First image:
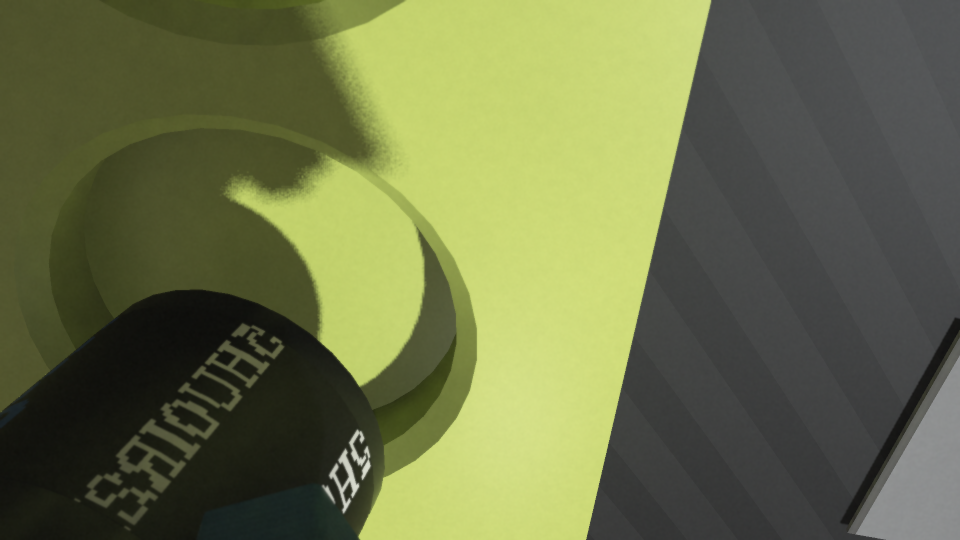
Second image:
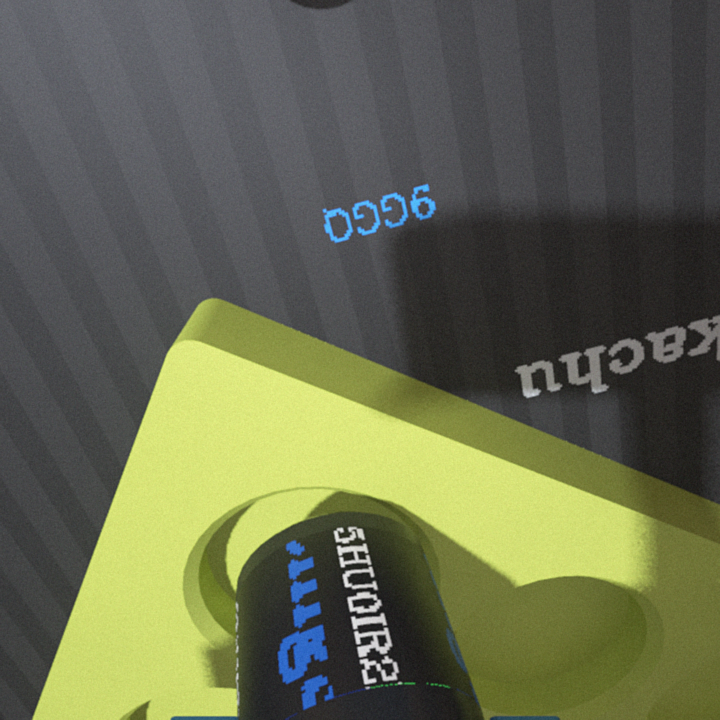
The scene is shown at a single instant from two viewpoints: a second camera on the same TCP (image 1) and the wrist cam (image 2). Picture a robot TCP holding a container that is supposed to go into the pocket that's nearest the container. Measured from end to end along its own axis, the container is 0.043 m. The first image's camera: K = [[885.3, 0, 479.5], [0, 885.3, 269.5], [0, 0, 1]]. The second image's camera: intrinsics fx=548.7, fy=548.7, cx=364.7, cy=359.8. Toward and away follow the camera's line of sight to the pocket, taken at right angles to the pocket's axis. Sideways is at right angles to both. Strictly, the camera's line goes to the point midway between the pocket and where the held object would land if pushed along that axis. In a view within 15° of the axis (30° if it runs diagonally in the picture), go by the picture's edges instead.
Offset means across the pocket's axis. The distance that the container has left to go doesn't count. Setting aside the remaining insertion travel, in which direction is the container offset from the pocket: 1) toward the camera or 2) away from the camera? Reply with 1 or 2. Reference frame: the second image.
1
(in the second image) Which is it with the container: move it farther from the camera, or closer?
Move it farther from the camera, 7.1 mm.
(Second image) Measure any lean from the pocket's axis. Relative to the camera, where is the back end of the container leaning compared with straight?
Away from the camera
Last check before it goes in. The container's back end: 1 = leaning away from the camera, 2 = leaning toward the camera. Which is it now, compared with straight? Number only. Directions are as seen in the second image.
1
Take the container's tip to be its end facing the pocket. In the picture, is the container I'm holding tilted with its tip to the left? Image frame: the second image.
Yes
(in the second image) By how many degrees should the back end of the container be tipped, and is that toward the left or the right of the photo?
8°, toward the left.
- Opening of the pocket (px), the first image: x=246, y=331
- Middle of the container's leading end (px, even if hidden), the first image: x=246, y=414
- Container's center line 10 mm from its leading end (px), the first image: x=186, y=489
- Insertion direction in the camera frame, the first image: [0.09, -0.54, 0.84]
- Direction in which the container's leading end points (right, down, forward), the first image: [0.26, -0.46, 0.85]
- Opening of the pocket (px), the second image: x=313, y=590
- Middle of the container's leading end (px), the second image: x=331, y=568
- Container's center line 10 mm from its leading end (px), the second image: x=342, y=630
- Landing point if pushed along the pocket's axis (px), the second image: x=331, y=556
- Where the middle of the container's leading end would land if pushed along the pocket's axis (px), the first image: x=254, y=396
